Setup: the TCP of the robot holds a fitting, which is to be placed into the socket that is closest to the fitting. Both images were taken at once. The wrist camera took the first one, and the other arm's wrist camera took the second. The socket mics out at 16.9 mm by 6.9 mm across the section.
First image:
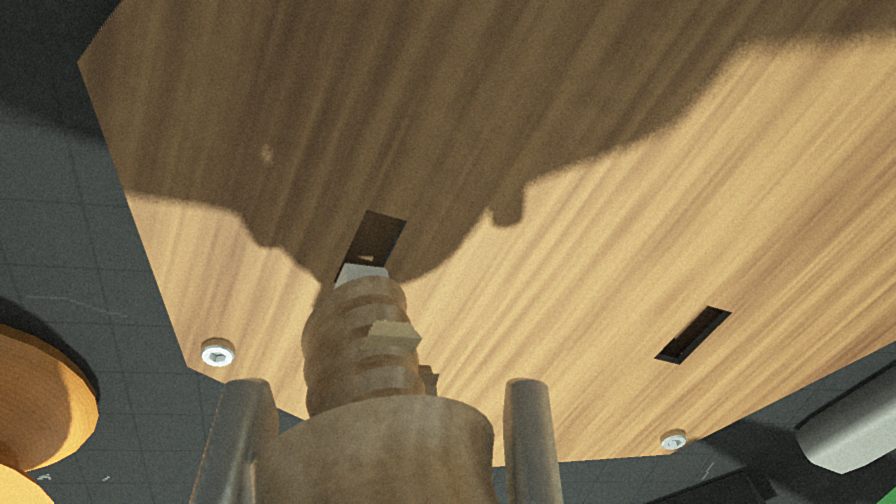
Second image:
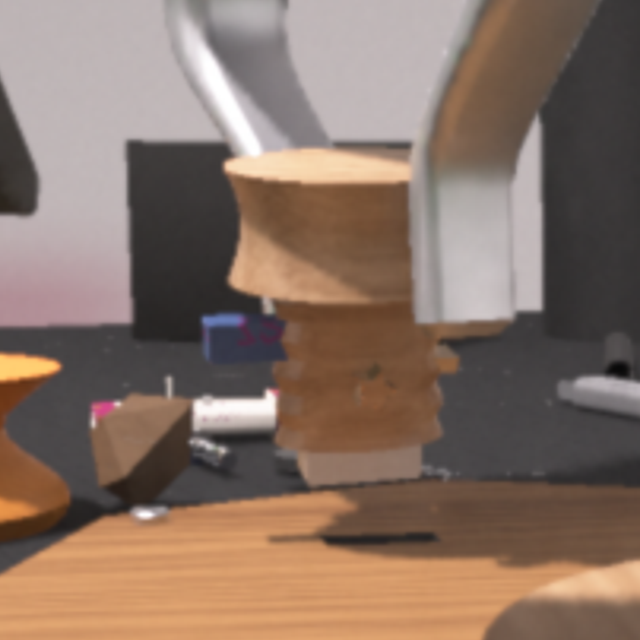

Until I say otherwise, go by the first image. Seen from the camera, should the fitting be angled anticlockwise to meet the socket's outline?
No

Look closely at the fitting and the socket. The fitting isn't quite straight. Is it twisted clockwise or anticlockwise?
anticlockwise

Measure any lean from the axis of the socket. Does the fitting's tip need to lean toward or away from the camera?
It needs to lean away from the camera.

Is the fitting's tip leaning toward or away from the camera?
It's leaning toward the camera.

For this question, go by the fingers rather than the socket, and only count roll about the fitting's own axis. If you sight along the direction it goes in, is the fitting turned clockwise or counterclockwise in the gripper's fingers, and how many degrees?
Clockwise, 23.3 degrees

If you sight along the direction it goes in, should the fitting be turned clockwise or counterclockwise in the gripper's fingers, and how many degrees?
Counterclockwise, 23.3 degrees

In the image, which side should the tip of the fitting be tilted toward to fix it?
Right

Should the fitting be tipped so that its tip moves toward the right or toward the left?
Its tip should move toward the right.

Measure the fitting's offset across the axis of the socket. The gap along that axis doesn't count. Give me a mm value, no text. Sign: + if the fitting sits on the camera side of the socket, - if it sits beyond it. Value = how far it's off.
-1.7

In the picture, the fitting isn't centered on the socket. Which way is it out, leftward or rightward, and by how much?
Leftward, 3.1 mm

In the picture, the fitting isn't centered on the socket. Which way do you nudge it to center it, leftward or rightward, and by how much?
Rightward, 3.1 mm
